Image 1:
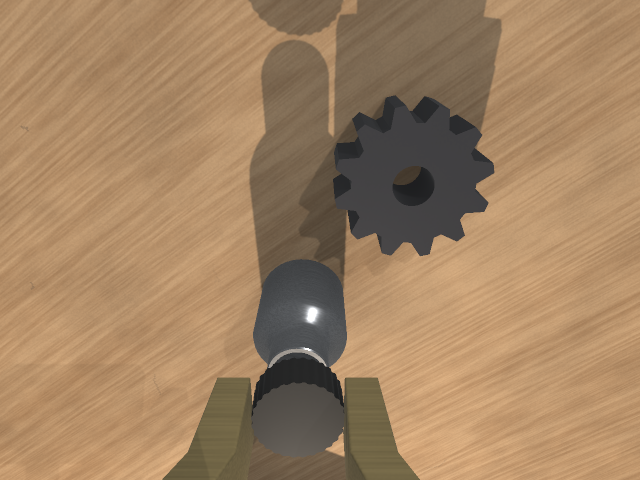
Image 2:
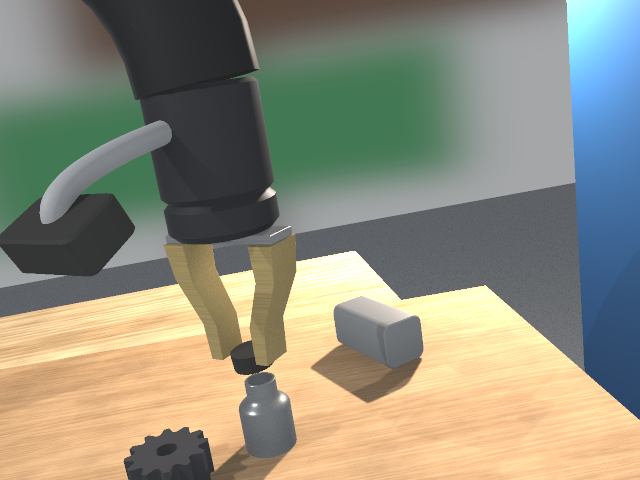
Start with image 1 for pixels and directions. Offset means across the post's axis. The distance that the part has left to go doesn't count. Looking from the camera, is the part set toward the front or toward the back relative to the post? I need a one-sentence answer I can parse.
It is set toward the front.

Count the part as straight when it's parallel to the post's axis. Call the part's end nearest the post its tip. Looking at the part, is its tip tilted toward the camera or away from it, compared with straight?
away

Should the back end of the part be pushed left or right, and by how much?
Left, 3°
